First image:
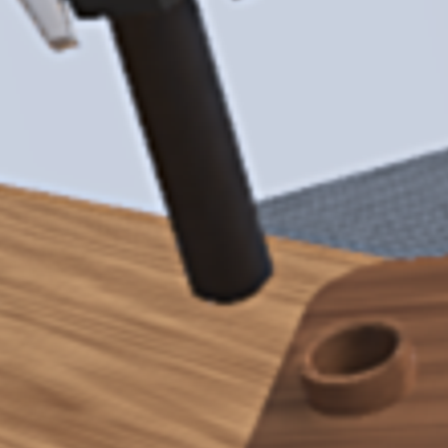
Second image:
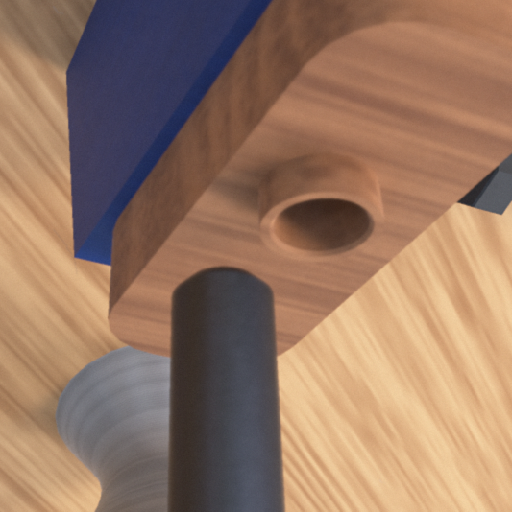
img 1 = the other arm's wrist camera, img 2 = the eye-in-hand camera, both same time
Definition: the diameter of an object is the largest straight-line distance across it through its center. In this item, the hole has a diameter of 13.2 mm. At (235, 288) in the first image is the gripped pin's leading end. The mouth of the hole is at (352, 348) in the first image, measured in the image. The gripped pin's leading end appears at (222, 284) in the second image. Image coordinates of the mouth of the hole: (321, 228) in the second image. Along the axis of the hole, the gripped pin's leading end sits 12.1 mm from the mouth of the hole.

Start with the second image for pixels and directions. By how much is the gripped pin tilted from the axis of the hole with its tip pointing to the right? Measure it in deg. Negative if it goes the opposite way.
0
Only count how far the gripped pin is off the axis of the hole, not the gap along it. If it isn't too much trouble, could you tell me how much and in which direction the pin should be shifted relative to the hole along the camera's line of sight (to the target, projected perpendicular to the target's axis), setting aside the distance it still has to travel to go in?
6.9 mm away from the camera
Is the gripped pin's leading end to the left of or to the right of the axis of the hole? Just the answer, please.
left
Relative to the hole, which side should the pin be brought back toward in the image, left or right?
Right
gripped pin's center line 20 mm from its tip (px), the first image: (200, 170)
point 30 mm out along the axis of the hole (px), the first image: (305, 172)
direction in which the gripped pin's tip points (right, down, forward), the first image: [0.19, 0.85, 0.49]
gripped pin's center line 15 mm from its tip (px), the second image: (224, 397)
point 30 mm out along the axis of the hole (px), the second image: (341, 439)
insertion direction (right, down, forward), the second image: [-0.03, -0.78, 0.62]
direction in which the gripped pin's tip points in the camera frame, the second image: [-0.03, -0.78, 0.62]
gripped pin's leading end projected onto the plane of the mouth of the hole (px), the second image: (221, 204)
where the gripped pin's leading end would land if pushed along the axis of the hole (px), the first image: (255, 357)
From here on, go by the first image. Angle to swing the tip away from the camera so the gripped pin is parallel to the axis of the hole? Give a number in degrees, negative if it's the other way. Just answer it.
0
